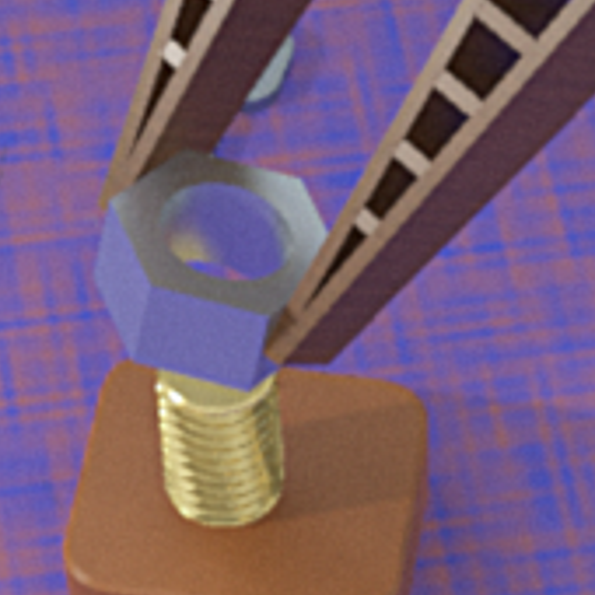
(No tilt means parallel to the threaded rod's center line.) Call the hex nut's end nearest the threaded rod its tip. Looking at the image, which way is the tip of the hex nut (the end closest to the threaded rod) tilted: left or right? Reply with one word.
left

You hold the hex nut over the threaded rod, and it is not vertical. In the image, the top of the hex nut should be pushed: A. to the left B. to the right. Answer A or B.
A

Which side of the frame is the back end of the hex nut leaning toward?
Right

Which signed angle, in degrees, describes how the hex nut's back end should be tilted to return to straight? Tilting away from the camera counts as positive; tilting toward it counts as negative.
-4°
